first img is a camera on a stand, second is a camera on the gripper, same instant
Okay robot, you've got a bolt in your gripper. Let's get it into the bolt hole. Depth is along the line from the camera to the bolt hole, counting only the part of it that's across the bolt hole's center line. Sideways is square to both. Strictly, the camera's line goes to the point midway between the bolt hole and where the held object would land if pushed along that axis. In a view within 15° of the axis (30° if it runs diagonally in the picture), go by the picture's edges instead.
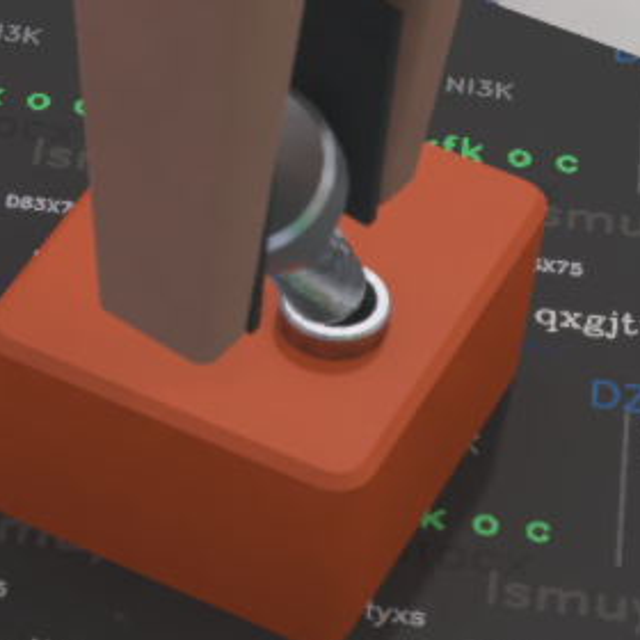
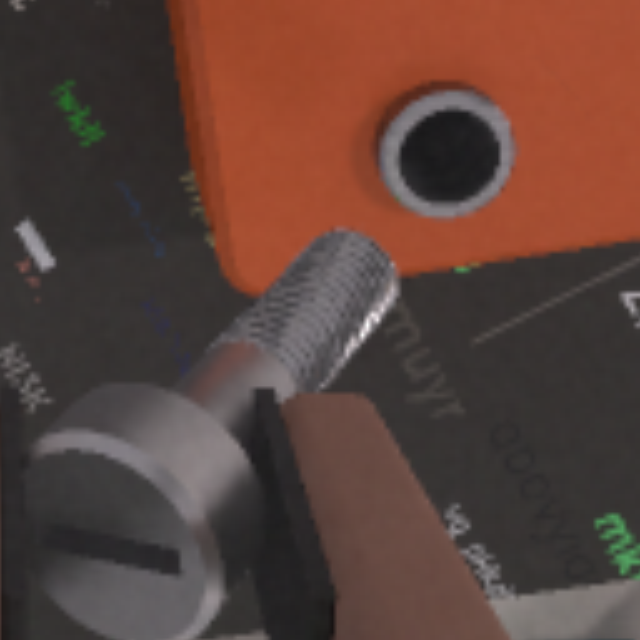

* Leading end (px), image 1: (325, 285)
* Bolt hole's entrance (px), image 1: (335, 297)
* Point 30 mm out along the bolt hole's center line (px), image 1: (363, 68)
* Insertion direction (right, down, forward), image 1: [-0.02, 0.60, 0.80]
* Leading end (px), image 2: (352, 273)
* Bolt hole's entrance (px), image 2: (449, 157)
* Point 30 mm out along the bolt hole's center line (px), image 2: (553, 317)
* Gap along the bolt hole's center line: 12.6 mm
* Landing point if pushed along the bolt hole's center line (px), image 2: (324, 210)
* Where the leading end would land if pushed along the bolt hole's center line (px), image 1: (315, 376)
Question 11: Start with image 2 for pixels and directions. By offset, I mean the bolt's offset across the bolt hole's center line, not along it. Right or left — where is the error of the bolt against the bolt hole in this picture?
Left
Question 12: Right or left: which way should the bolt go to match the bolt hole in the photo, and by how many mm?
Right, 11.1 mm
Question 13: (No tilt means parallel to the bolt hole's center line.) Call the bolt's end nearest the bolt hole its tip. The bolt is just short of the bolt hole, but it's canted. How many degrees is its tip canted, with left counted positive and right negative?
-30.6°
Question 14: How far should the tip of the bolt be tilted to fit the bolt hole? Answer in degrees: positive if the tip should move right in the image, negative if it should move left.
-30.6°
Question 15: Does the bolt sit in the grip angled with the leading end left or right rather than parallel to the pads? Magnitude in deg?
32.5 degrees right
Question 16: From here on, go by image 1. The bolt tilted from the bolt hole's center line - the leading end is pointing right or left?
Right
